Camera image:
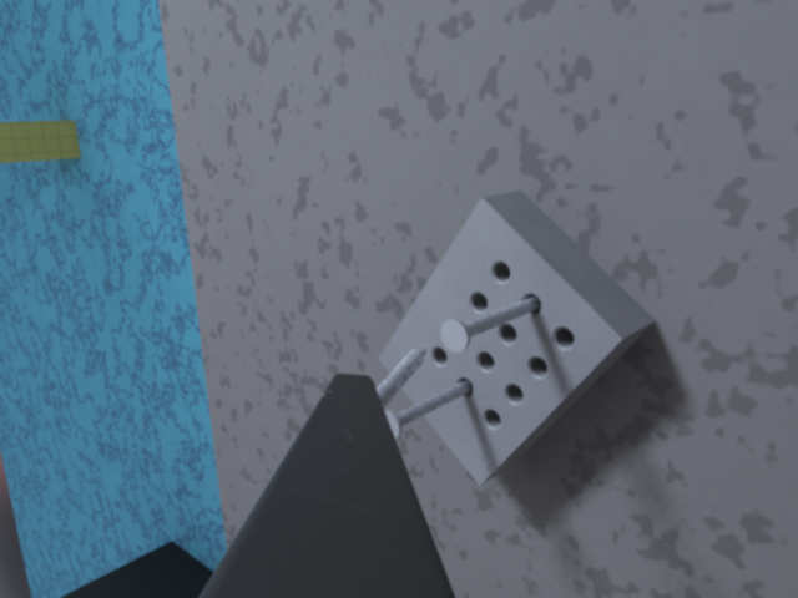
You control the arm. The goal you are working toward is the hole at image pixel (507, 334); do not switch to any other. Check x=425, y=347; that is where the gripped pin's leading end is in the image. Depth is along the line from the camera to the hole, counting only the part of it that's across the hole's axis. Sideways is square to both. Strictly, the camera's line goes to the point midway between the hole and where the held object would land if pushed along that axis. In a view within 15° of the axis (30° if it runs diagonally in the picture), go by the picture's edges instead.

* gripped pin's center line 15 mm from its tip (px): x=396, y=379
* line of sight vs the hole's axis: 38 degrees
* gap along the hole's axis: 35.9 mm
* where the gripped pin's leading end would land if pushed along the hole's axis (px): x=527, y=306
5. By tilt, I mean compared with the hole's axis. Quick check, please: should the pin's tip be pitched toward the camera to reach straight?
Yes
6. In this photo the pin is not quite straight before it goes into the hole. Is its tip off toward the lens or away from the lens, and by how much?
Away from the lens, 17°
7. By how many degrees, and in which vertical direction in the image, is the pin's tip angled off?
13° up
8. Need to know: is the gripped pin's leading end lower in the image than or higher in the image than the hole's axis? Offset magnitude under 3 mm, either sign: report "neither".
higher
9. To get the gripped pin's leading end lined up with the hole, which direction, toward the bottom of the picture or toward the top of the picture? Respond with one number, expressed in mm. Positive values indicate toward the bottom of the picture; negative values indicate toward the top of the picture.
4.3
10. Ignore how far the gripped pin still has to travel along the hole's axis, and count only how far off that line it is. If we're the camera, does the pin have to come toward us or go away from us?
away from us
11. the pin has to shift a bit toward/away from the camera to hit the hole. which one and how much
away, 8.7 mm
